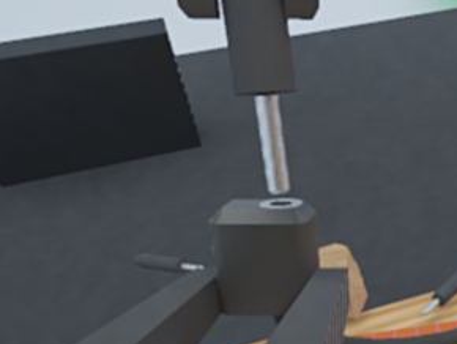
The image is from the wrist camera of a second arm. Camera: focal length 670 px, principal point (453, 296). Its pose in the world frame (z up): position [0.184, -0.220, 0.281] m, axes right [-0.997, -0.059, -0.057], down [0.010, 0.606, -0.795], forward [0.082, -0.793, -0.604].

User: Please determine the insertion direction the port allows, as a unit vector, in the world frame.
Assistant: [0.04, 0.29, -0.96]
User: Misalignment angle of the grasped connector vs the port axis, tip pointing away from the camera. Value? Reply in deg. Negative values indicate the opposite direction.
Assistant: -7
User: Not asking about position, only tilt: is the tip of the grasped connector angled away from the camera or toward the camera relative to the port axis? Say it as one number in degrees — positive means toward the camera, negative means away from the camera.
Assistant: +7
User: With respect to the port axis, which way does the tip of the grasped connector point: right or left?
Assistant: Right
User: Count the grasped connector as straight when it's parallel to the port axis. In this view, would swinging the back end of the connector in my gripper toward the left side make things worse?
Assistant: Yes
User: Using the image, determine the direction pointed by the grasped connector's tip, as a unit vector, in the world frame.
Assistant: [-0.04, 0.38, -0.93]
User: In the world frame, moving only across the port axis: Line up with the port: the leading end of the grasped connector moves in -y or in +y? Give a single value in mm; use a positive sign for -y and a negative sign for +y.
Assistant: +2
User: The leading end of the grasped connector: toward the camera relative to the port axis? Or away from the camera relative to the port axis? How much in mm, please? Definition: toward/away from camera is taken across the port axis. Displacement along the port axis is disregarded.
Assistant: Toward, 2 mm
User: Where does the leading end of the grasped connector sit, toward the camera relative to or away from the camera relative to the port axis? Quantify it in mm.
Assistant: Toward, 2 mm
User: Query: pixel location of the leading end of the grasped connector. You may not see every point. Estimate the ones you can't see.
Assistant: (279, 192)
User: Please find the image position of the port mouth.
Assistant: (281, 203)
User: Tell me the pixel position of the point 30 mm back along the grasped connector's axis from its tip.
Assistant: (256, 22)
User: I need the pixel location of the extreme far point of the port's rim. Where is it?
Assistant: (280, 201)
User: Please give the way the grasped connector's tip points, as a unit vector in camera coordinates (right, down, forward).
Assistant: [0.07, 0.96, 0.26]
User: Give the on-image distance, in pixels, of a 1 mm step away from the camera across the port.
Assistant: 1.1
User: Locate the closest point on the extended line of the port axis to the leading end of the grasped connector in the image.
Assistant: (279, 190)
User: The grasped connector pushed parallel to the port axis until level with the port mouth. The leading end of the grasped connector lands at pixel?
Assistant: (280, 205)
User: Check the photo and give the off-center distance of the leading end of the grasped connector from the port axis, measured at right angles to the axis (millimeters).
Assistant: 2 mm
